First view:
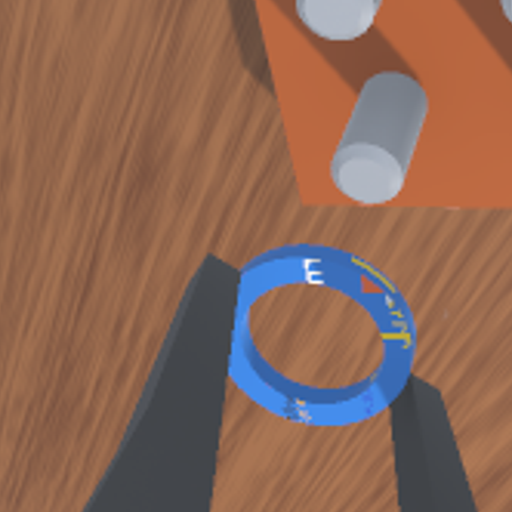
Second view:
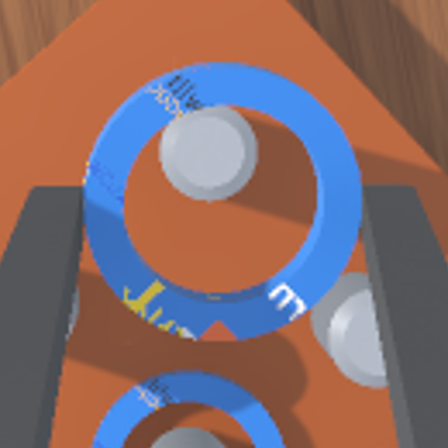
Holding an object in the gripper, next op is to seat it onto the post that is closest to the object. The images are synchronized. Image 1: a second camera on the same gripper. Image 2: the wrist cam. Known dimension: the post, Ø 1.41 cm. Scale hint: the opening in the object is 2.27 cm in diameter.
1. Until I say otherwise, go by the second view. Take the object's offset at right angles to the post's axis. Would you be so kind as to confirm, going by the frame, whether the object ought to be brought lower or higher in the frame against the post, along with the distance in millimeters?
Higher, 4.5 mm
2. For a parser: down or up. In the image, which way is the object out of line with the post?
down
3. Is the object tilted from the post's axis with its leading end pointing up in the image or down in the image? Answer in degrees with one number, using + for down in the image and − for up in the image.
-10.1
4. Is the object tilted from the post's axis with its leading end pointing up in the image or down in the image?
Up
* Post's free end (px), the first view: (364, 180)
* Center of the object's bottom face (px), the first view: (317, 330)
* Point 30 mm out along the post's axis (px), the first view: (324, 285)
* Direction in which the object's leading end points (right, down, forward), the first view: [0.22, -0.46, 0.86]
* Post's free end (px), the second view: (209, 152)
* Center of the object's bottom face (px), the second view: (220, 196)
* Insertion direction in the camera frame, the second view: [-0.03, 0.06, 1.00]
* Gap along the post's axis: 44.2 mm
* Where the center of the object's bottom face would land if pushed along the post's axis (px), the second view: (207, 183)
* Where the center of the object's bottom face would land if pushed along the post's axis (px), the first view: (378, 166)
